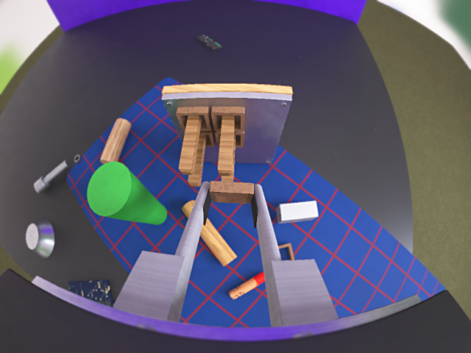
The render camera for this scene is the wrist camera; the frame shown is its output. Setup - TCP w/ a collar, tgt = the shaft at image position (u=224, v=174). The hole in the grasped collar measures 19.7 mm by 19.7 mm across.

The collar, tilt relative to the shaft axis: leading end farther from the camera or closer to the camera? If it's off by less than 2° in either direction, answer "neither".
neither

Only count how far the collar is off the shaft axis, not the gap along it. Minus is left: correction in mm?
-5.2 mm

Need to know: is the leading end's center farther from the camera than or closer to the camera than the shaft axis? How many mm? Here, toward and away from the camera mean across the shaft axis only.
11.0 mm closer

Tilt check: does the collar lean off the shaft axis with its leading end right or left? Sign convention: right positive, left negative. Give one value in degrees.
0.0
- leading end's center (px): (231, 188)
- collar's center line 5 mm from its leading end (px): (231, 195)
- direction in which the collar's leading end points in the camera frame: [0.04, -0.93, 0.35]
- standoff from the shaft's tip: 13.6 mm
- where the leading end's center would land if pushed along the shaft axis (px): (232, 168)
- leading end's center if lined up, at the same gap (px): (223, 192)
